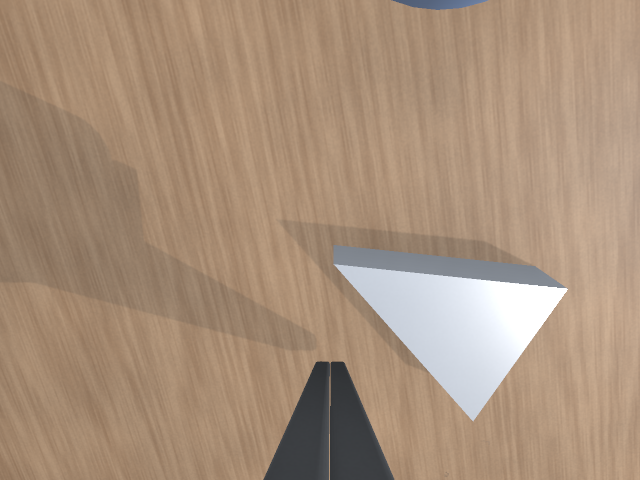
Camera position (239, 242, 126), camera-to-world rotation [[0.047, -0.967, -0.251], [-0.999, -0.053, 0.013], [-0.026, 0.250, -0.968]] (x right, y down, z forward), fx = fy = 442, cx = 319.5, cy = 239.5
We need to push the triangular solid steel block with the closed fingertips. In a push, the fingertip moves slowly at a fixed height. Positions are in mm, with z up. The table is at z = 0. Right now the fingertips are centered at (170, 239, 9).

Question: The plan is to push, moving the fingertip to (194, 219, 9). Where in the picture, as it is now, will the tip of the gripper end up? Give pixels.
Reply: (405, 295)

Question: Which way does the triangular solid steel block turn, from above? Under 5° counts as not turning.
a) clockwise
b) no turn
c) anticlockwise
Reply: a

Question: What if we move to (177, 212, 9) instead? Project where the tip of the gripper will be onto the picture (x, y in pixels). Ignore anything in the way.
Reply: (423, 350)

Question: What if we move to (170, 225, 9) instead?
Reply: (378, 370)

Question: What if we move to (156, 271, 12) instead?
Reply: (221, 408)

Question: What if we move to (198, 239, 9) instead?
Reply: (335, 279)
